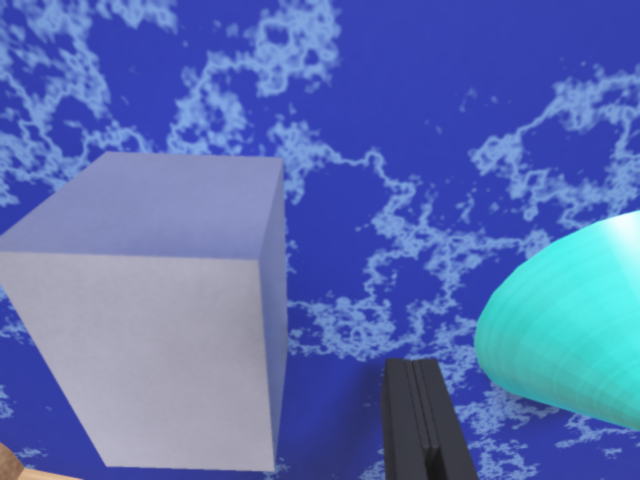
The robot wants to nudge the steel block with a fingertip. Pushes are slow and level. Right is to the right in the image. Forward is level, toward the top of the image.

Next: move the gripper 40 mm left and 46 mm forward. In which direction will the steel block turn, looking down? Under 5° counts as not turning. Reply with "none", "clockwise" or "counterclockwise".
counterclockwise

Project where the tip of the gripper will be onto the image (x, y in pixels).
(254, 249)
